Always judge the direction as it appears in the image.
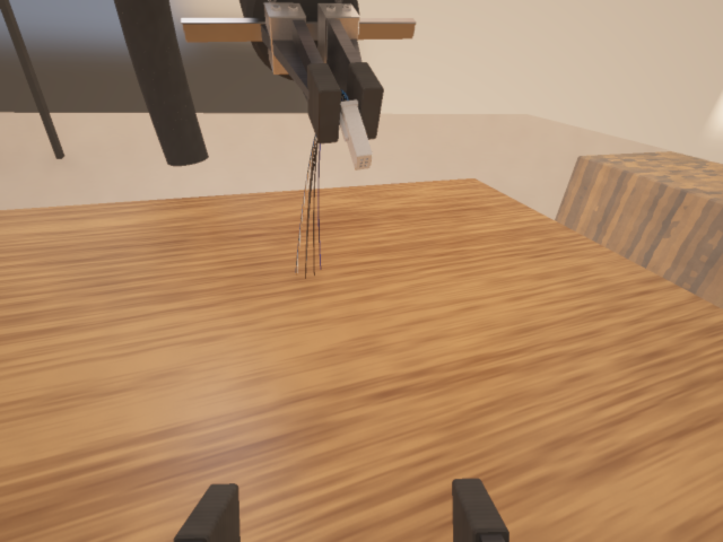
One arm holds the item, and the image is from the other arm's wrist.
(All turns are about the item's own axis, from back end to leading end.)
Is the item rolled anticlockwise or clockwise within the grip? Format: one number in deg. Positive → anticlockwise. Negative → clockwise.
4.9
